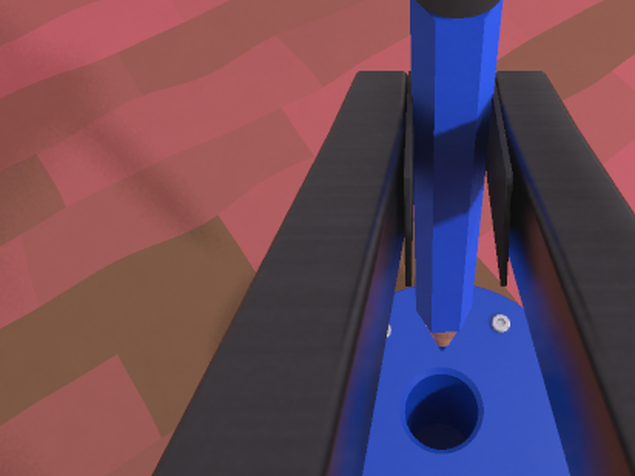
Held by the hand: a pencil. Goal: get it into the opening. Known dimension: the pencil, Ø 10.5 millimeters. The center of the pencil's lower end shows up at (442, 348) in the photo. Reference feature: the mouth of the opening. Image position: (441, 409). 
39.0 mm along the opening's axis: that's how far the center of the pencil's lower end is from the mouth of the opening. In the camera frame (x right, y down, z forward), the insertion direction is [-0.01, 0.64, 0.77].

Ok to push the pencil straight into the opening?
Yes. It's lined up and straight, so push it straight in.
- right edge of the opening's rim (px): (478, 411)
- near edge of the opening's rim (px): (439, 448)
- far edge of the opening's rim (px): (443, 372)
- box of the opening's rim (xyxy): [404, 372, 478, 448]
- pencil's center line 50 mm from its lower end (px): (447, 227)
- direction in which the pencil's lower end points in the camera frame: [-0.01, 0.64, 0.76]
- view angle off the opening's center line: 17°
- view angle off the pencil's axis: 22°
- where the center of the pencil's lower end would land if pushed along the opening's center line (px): (439, 409)
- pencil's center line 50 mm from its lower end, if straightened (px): (447, 229)
